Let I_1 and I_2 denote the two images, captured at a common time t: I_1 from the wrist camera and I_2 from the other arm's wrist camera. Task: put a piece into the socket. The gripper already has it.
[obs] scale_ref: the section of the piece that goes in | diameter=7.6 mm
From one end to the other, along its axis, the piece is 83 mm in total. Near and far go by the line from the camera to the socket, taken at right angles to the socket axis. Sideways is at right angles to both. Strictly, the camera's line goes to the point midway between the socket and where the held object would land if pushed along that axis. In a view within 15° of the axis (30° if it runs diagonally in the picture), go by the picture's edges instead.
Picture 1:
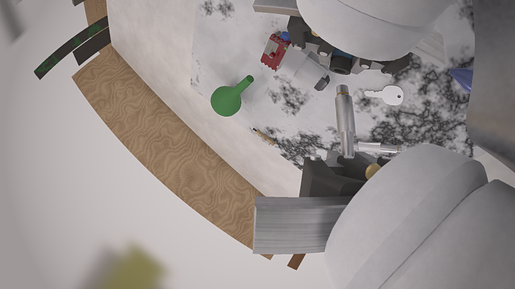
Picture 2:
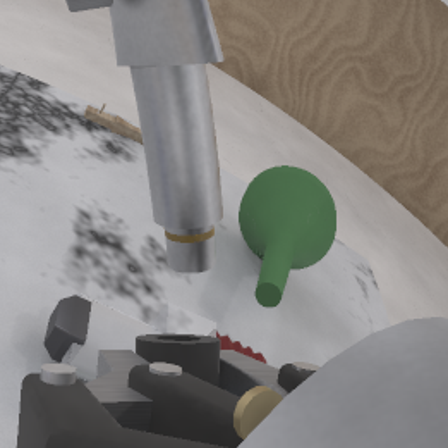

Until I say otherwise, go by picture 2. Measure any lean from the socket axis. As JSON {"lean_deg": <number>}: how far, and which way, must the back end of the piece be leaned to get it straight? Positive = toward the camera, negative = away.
{"lean_deg": -24}
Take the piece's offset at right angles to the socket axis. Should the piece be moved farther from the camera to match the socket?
Yes
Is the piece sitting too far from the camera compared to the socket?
No
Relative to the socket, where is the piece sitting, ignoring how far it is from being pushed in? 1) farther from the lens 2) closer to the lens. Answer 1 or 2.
2
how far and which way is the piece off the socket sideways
2 mm right
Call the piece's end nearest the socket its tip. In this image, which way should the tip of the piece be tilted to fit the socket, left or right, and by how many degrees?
Left, 3 degrees
